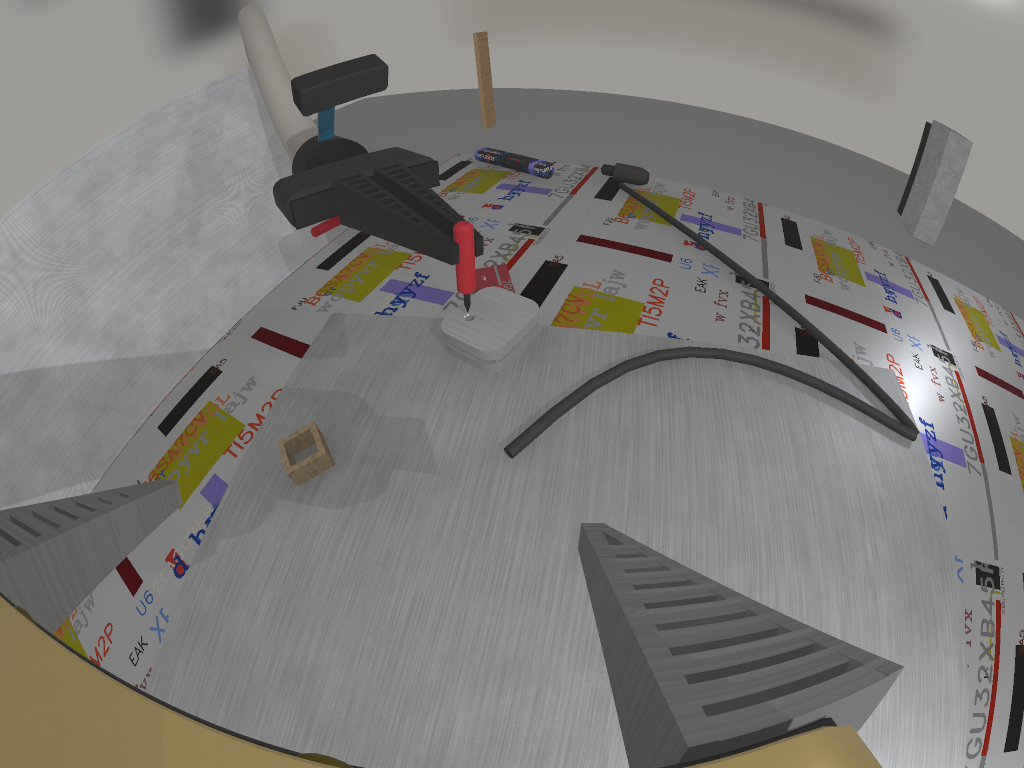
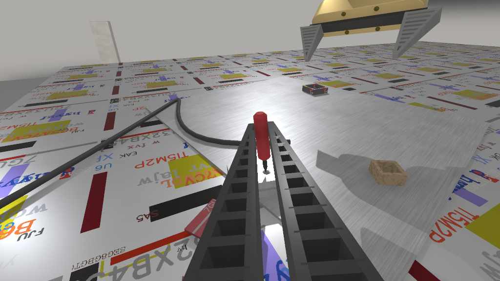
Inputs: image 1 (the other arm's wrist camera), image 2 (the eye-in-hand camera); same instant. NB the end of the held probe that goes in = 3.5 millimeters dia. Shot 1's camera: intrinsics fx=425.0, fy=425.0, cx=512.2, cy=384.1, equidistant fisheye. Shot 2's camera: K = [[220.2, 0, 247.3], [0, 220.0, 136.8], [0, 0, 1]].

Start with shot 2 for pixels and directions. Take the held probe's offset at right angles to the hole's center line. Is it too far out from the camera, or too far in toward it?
Too far in toward the camera, 2.1 mm.
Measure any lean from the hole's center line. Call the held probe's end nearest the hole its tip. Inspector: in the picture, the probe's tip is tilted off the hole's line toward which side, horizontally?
Right
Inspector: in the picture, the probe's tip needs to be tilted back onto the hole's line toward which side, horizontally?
Left
